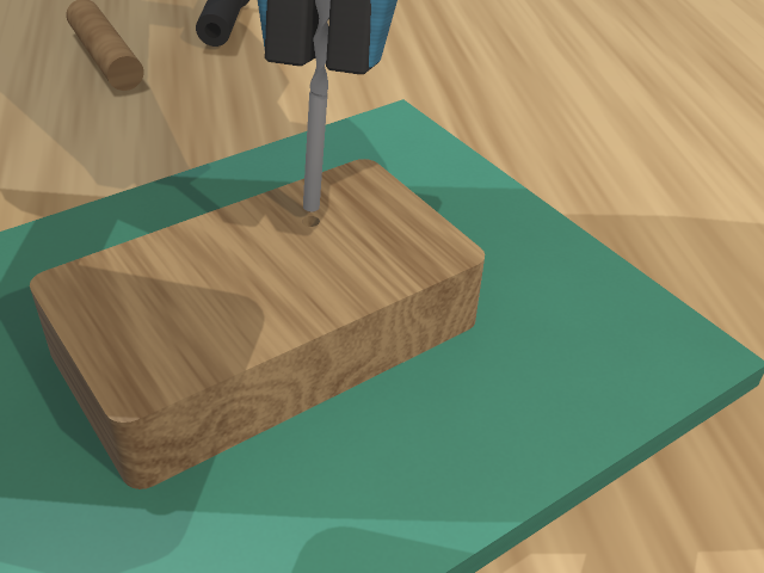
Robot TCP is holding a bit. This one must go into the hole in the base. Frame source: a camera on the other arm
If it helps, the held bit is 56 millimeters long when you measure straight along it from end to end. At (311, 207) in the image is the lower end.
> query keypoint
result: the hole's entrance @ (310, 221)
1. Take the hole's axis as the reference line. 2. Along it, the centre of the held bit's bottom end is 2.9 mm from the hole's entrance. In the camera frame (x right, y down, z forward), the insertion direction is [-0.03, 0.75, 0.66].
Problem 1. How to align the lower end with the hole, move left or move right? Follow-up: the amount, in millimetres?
0.1 mm left
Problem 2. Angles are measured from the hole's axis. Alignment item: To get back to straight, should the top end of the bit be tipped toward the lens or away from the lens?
The top end should be tipped 2° away from the lens.
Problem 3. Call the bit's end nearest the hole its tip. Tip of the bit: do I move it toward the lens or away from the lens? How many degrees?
Toward the lens, 2°
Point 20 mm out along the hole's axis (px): (308, 131)
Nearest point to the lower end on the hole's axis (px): (310, 209)
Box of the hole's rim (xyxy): [301, 216, 319, 226]
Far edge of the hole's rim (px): (310, 216)
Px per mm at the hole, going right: 5.2
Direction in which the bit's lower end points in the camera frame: [-0.11, 0.73, 0.67]
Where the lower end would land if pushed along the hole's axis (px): (311, 220)
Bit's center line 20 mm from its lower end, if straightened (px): (309, 116)
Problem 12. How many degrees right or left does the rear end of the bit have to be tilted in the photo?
4° left.
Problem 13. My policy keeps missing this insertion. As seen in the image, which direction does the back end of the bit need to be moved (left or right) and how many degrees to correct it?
Left, 4 degrees
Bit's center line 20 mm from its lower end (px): (316, 117)
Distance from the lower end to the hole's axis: 0.4 mm
